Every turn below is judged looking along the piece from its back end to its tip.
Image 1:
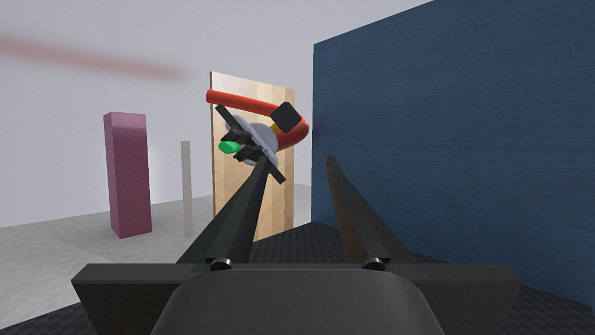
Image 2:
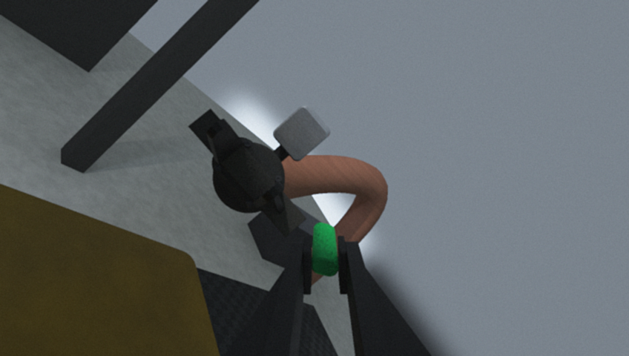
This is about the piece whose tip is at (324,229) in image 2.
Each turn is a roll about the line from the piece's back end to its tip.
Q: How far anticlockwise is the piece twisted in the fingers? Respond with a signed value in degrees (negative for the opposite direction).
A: -17
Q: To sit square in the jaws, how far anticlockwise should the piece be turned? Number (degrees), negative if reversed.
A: 17
